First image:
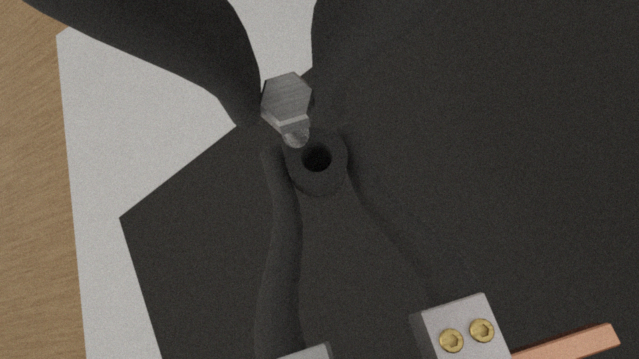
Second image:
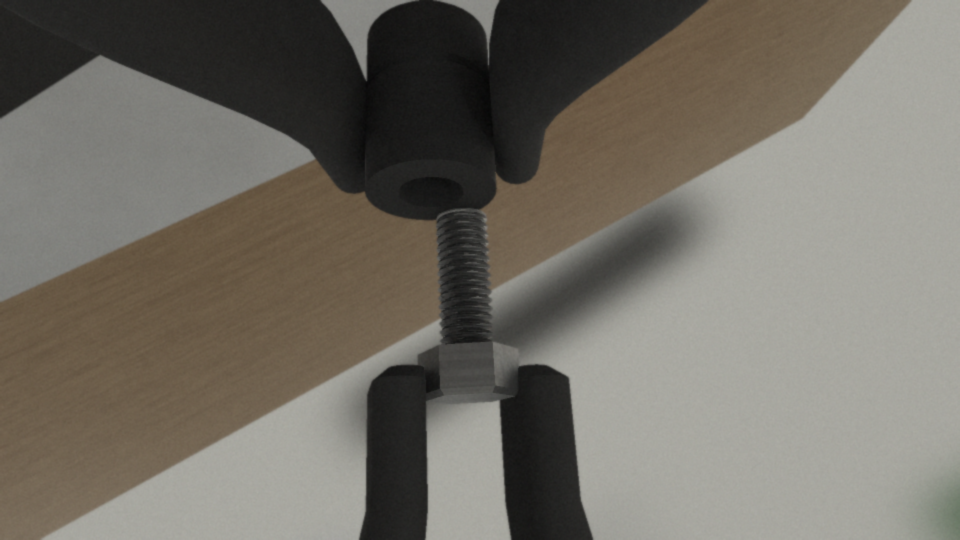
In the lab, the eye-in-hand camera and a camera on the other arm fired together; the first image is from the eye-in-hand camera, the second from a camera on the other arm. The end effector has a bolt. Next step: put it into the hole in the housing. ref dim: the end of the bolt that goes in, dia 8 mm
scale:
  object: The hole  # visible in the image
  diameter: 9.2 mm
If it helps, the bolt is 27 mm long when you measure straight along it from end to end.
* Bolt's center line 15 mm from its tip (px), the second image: (465, 312)

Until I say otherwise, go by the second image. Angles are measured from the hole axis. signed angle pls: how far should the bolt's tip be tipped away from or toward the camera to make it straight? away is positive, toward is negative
+2°

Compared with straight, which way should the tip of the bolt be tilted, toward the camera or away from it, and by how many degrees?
Away from the camera, 2°
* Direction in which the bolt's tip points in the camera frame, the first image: [0.03, 0.23, 0.97]
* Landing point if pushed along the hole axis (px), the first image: (296, 136)
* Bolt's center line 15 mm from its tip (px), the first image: (291, 116)
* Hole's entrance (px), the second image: (431, 192)
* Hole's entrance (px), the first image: (316, 156)

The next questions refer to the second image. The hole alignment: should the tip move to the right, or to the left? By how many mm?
Left, 4.3 mm

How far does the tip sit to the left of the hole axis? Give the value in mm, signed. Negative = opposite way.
-4.3
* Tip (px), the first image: (296, 135)
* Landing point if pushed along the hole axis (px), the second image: (461, 215)
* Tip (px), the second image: (461, 216)
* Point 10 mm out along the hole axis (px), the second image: (432, 258)
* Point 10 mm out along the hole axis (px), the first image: (315, 147)
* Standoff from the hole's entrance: 0.3 mm

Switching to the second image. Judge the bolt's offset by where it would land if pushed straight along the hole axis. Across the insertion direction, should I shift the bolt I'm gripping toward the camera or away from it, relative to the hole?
I should shift it toward the camera.

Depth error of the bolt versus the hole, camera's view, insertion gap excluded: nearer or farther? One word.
farther
